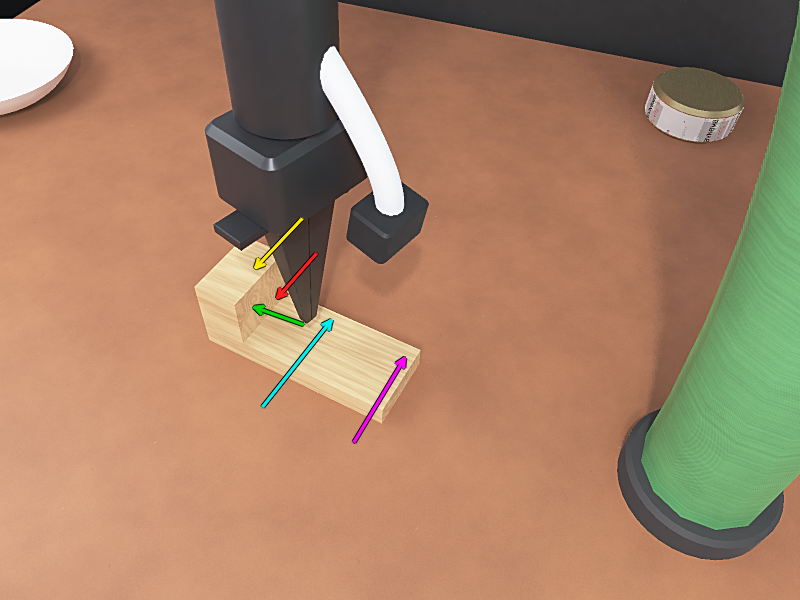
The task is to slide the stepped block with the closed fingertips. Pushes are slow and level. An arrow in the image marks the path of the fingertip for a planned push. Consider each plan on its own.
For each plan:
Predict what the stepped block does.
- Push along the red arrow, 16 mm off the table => It slides, and turns counterclockwise by about 10° (seen from above).
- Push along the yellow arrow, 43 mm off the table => It slides, and turns counterclockwise by about 10° (seen from above).
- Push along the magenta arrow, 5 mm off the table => It slides, and turns counterclockwise by about 30° (seen from above).
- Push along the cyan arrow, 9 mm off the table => It slides, and turns counterclockwise by about 45° (seen from above).
